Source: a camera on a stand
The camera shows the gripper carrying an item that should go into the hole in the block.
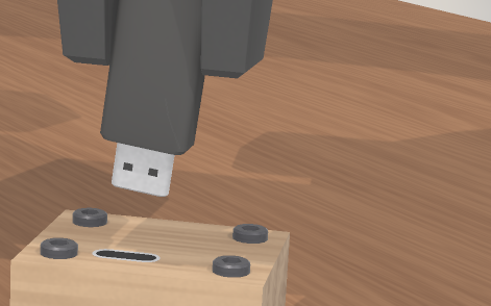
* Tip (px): (139, 189)
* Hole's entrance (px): (126, 255)
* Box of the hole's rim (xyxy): [95, 250, 156, 261]
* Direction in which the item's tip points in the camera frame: [-0.17, 0.95, 0.28]
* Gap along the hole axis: 11.9 mm
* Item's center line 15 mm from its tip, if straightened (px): (143, 85)
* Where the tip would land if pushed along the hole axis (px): (136, 270)

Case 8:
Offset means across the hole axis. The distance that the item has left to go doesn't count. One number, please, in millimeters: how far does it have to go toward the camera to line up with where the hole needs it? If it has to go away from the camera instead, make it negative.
-6.7 mm

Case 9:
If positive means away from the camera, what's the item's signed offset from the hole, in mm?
-6.7 mm

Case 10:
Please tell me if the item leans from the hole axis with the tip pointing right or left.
Left

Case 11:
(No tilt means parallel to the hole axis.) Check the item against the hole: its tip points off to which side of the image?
Left

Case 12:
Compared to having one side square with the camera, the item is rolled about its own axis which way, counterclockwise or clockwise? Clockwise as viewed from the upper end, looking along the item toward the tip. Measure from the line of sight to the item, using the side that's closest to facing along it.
Clockwise

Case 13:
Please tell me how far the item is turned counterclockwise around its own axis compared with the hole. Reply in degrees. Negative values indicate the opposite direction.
-3

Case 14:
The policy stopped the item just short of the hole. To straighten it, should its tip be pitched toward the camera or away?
Its tip should be pitched toward the camera.

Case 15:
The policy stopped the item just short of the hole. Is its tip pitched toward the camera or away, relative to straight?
Its tip is pitched away from the camera.
